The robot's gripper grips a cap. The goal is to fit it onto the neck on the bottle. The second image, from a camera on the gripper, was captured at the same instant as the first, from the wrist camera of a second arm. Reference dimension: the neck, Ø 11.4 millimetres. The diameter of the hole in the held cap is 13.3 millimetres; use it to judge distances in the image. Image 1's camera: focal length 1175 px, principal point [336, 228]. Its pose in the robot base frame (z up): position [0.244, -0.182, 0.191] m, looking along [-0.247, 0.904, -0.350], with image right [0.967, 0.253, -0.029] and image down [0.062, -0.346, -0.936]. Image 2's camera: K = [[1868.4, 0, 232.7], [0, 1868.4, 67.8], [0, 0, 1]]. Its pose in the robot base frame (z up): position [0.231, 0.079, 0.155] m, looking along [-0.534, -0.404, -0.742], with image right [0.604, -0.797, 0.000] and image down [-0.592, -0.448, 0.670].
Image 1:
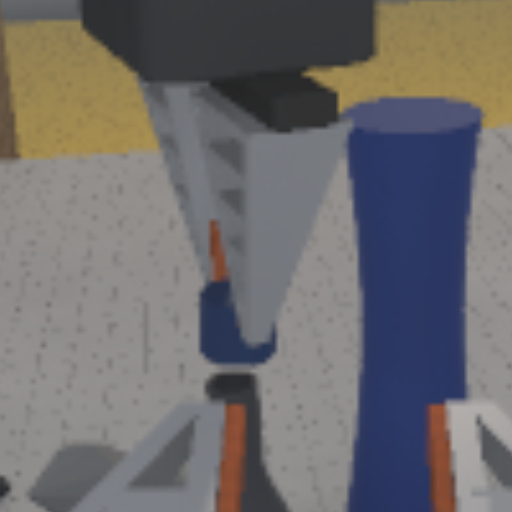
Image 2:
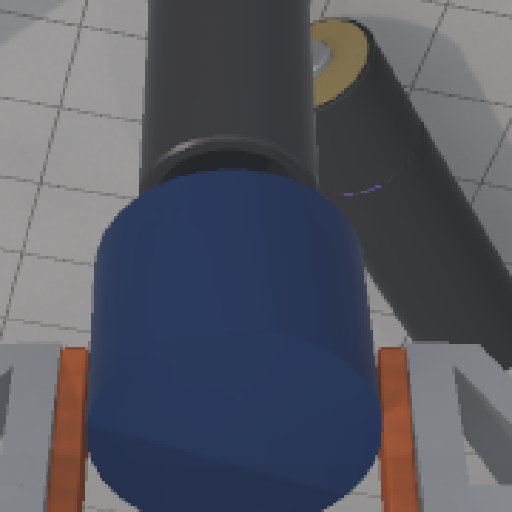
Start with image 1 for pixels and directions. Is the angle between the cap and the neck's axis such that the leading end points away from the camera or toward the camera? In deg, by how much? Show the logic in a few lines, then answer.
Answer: If it were straight, the cap would be seen about 64° from end-on
It's seen about 64° from end-on
Its tail end leans 64 - 64 = 0°
Answer: 0°
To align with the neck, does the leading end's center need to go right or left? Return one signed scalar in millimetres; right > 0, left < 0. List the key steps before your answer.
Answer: Leading end at [237, 350], neck at [232, 381]
Gap along the axis ≈ 7.1 mm
Pushed straight on, it lands at [239, 380]
Its miss has a component of 7.4 px right
Scale that way ≈ 4.71 px/mm
Offset = 7.4 / 4.71 = 1.6 mm
Answer: -1.6
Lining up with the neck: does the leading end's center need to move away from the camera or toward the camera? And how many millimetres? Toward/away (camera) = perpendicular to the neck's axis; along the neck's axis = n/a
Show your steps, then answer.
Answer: Image 1: leading end at [237, 350], neck at [232, 381]
Image 2: leading end at [229, 269], neck at [228, 202]
Let g be the gap along the axis, d the offset away from image 1's camera, and s the offset to the right in image 1
s ≈ 1.6 mm
In image 1 it looks 6.5 mm out along the axis: 0.89 g + 0.46 d = 6.5
In image 2 it looks 0.0 mm across the axis (right is positive): -0.96 d + 0.27 s = 0.0
Solving: g = 7.1 mm, d = 0.5 mm
Answer: Toward, 0.5 mm
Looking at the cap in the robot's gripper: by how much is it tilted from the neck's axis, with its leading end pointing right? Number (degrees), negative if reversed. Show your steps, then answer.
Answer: Leading end at [237, 350]
10 mm back along its center line: [239, 307]
If it were straight, that would be at [234, 307]
The difference has a component of 4.5 px right
At about 4.81 px/mm, that's 4.5 / 4.81 = 0.9 mm
Its tail end leans asin(0.9 / 10) = 5° that way, so its leading end points left
Answer: -5
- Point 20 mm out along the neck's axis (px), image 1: [226, 295]
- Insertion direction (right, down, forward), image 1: [0.03, 0.94, 0.35]
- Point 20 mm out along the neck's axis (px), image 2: [228, 464]
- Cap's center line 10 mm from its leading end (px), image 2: [233, 393]
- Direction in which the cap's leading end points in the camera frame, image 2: [-0.03, -0.60, 0.80]
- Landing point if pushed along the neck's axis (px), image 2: [229, 184]
